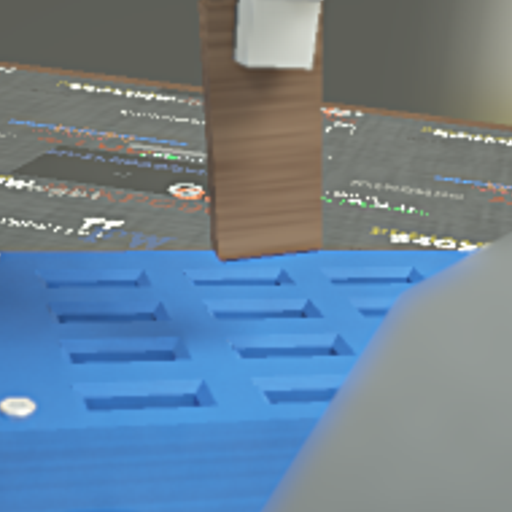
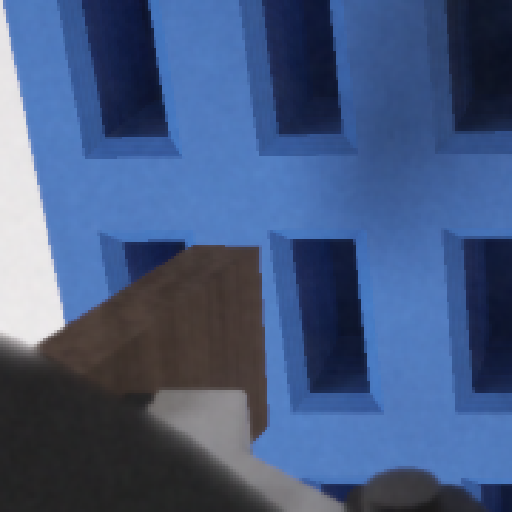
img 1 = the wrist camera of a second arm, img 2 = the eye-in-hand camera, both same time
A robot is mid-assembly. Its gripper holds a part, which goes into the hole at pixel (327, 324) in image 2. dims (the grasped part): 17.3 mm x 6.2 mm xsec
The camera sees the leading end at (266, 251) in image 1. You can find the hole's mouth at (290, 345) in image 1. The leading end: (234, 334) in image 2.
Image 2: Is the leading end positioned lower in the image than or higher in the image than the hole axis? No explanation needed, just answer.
Higher

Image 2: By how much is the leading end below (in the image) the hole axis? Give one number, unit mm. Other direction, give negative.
-7

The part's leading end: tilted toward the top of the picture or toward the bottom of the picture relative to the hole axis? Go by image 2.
Down

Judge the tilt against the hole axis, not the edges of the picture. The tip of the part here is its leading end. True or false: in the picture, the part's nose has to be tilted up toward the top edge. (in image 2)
True

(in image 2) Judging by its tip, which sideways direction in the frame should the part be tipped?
Left

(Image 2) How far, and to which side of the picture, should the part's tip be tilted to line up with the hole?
2° to the left

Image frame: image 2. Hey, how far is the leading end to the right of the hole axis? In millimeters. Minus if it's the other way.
-4

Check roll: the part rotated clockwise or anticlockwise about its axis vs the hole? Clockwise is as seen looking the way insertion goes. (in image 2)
Clockwise
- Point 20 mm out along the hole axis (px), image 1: (301, 234)
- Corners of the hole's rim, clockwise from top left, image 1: (236, 339), (332, 336), (344, 351), (245, 354)
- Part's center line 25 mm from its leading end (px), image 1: (262, 97)
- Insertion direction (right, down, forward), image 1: [-0.08, 0.88, 0.46]
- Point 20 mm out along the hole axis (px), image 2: (279, 409)
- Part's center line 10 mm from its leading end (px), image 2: (196, 367)
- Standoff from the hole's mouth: 18 mm
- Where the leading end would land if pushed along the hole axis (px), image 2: (285, 263)
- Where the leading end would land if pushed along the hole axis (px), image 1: (257, 354)

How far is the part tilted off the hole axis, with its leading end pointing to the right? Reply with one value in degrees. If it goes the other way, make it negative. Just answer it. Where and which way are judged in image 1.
6

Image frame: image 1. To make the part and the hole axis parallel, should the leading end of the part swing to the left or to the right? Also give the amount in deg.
Left, 6°
